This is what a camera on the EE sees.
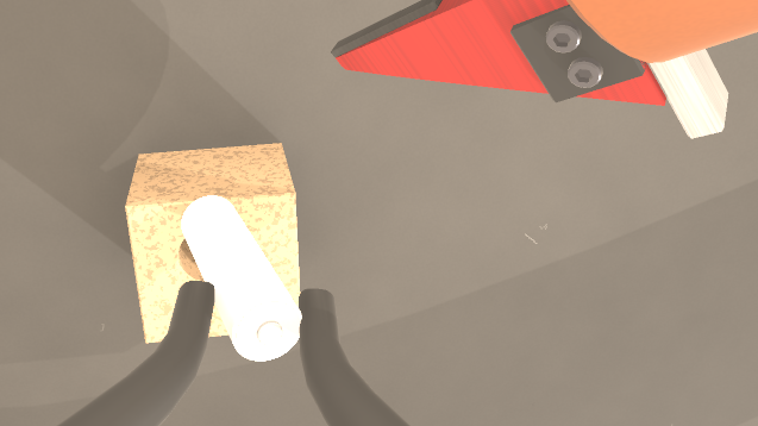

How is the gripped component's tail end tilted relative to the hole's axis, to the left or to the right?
Right

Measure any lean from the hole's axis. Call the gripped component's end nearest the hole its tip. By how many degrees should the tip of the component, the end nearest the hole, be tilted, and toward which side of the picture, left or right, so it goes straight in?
13° to the right

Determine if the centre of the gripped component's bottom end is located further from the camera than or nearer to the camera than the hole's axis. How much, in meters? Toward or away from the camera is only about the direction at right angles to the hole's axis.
Nearer, 0.013 m

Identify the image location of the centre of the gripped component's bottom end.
(209, 221)

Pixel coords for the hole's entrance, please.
(208, 257)

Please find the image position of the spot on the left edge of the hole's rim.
(178, 257)

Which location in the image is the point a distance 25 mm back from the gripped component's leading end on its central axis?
(234, 268)

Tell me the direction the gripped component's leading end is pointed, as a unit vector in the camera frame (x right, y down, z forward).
[-0.32, -0.38, 0.87]

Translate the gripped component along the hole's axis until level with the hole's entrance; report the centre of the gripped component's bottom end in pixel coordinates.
(209, 213)
